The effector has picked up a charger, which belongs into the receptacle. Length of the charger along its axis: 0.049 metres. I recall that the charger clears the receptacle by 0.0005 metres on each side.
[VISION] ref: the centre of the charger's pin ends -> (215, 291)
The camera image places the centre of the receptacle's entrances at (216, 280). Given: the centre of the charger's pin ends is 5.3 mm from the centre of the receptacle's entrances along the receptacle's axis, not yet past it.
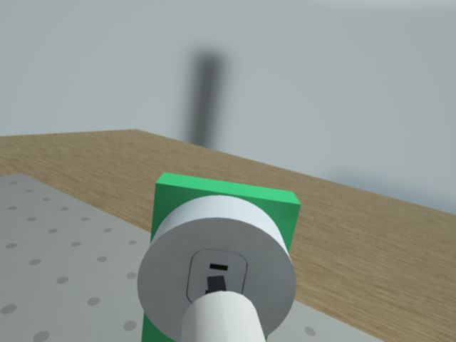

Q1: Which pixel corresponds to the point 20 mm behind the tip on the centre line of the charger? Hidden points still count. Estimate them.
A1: (221, 334)
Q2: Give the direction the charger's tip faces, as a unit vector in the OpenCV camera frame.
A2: [-0.13, -0.25, 0.96]
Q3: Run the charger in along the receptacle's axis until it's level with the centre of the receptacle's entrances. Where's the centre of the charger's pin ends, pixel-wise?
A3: (216, 282)
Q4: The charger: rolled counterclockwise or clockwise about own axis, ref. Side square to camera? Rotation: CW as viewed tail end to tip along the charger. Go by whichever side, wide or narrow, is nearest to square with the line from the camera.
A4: clockwise
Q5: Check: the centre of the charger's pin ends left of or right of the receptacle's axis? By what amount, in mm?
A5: left, 0.1 mm
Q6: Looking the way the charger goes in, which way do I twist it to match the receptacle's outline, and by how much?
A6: Clockwise, 9.1°
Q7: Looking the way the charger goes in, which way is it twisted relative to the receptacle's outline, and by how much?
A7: Counterclockwise, 9.1°
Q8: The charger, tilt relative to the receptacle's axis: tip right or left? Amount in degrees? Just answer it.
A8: left, 7.3°
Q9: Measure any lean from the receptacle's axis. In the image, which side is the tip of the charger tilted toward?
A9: Left
